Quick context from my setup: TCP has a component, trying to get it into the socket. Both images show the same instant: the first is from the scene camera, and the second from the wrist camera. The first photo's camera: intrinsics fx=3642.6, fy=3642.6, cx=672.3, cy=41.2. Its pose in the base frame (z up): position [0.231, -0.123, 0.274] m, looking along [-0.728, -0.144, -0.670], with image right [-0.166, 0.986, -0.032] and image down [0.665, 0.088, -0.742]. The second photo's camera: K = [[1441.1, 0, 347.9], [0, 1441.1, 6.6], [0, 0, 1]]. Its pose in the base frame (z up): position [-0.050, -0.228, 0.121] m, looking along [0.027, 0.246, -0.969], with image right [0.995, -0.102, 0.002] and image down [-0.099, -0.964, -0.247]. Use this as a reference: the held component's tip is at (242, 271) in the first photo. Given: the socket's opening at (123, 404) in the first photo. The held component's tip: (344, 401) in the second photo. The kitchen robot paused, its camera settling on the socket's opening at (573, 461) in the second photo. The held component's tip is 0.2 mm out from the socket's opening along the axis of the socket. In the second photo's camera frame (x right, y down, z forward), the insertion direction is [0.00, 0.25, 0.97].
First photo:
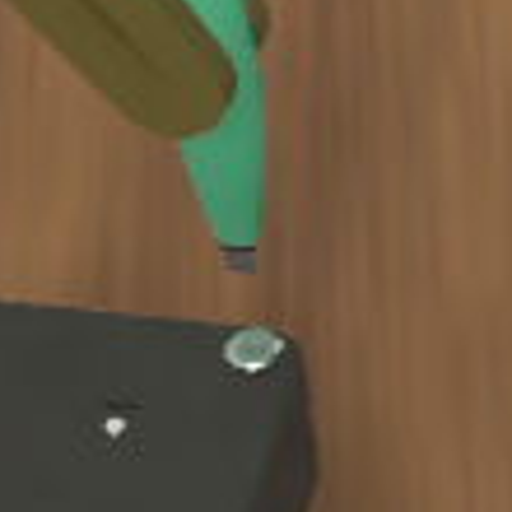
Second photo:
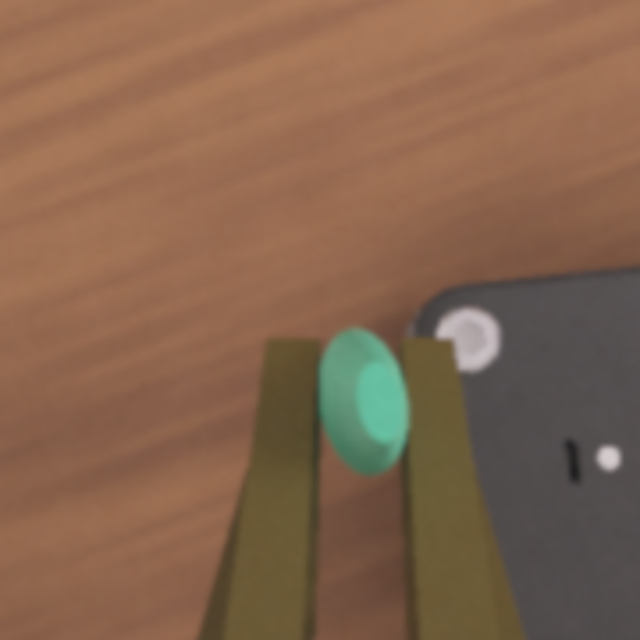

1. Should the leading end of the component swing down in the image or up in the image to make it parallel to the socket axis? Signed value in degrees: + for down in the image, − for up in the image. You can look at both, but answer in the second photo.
-1
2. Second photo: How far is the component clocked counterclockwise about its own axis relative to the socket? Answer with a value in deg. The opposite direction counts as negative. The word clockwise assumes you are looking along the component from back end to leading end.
+3
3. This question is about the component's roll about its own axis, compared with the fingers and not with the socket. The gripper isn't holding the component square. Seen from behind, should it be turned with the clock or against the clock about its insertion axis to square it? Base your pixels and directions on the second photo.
It should be turned with the clock.
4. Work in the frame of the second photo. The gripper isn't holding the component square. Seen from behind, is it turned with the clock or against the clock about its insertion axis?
It's turned against the clock.
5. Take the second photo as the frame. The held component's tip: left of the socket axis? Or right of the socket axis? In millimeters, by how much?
Left, 22.6 mm
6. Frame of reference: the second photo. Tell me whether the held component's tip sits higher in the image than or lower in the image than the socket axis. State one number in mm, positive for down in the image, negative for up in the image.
-5.8
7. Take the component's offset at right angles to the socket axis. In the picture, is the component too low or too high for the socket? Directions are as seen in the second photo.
It's too high in the picture.
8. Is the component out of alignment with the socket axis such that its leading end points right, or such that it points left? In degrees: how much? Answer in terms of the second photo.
Left, 2°
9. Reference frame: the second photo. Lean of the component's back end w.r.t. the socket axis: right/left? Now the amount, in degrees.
Right, 2°
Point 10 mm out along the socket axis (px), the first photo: (111, 343)
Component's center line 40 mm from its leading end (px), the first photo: (202, 23)
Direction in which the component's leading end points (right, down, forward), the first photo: [0.03, 0.71, 0.70]
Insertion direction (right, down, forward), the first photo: [0.03, 0.74, 0.67]
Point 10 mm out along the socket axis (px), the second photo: (589, 467)
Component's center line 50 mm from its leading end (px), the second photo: (371, 401)
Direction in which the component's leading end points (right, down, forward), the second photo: [-0.04, 0.26, 0.96]
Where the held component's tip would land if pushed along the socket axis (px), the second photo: (344, 401)
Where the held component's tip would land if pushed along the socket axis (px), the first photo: (242, 272)
